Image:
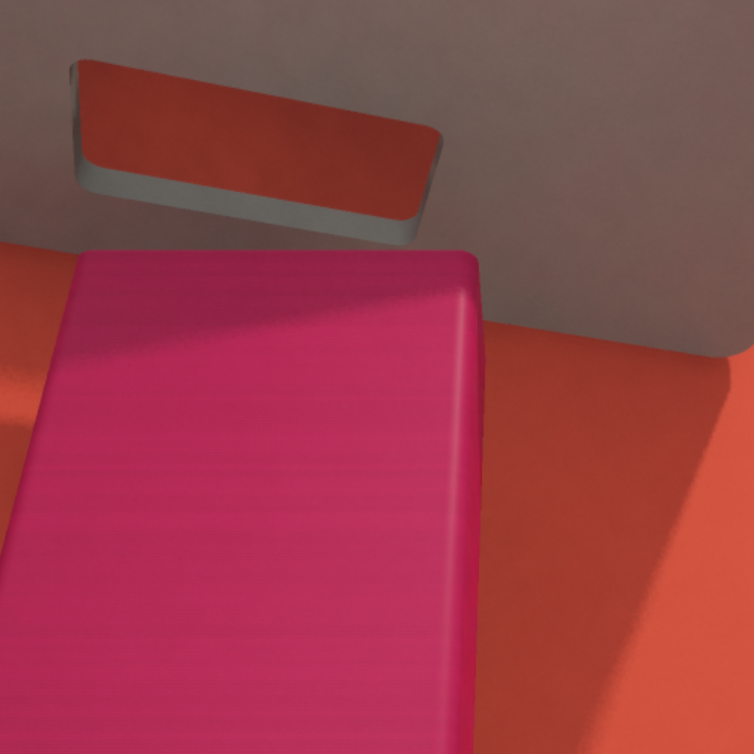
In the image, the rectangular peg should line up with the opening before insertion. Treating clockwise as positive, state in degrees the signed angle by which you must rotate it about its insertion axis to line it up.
+16°
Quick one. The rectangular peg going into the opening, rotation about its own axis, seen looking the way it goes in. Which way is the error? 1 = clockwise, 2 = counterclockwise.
2
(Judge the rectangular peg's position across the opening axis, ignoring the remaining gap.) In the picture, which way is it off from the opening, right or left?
right
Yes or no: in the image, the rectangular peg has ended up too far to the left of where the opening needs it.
No
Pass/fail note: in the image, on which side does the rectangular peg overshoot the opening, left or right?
Right
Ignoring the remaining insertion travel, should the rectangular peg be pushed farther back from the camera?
Yes.
